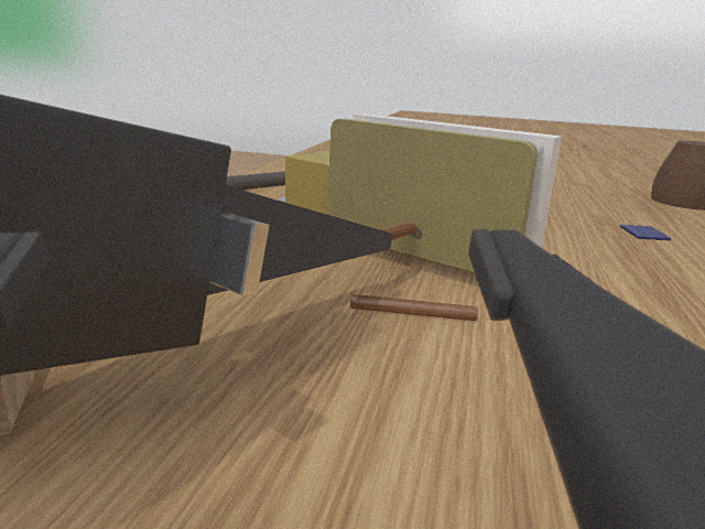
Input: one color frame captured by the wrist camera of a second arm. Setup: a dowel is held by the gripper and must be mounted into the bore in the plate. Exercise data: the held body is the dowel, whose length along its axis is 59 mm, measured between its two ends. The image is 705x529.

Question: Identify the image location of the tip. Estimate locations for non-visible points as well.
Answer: (411, 227)
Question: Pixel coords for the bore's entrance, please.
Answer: (415, 233)
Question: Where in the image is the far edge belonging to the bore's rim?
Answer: (410, 235)
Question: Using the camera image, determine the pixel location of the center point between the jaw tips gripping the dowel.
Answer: (378, 237)
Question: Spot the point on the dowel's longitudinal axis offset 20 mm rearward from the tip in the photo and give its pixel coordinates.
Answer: (394, 232)
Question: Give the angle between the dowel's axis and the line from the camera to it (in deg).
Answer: 27°
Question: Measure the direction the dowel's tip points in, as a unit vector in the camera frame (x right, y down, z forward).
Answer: [0.52, -0.17, 0.83]
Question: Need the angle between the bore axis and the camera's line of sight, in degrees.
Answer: 33°
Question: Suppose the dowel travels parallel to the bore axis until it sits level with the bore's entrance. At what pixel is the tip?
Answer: (416, 226)
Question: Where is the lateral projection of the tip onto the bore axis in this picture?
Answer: (410, 235)
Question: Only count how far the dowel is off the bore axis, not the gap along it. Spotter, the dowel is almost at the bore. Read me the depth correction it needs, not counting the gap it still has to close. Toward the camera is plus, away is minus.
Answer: -2.5 mm
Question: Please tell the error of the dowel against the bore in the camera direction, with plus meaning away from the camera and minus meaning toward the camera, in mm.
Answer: -2.5 mm
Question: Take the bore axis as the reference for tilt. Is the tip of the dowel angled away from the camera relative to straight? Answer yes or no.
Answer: yes
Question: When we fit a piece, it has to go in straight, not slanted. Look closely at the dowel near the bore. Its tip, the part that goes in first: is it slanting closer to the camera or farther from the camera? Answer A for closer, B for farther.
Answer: B
